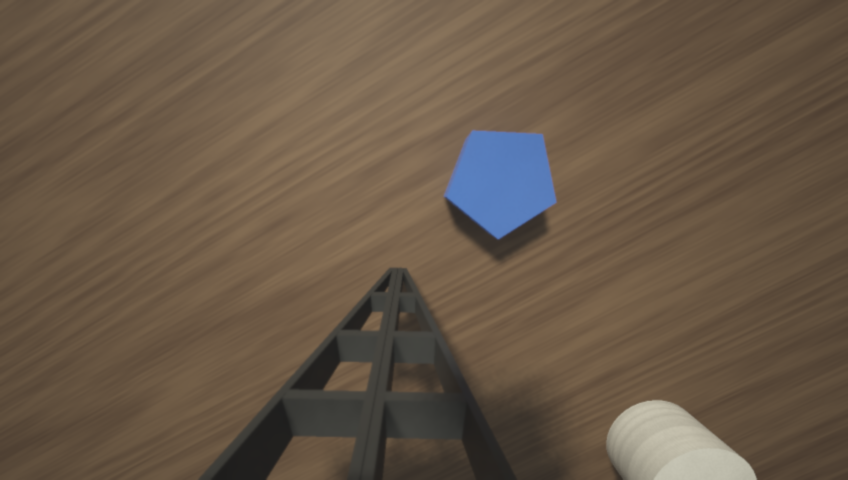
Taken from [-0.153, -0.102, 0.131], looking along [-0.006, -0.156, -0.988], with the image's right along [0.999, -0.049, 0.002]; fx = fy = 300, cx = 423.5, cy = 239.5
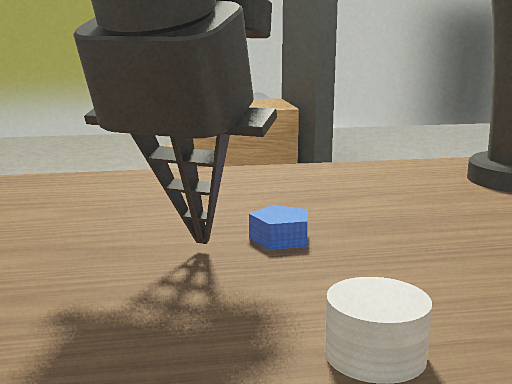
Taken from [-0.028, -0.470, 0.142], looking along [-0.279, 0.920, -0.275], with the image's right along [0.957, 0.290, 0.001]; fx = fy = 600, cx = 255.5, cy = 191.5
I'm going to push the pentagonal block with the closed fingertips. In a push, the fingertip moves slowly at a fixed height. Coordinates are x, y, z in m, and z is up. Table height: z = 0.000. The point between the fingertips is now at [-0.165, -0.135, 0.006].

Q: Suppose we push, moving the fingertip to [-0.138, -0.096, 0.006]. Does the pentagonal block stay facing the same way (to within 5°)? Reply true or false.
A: false
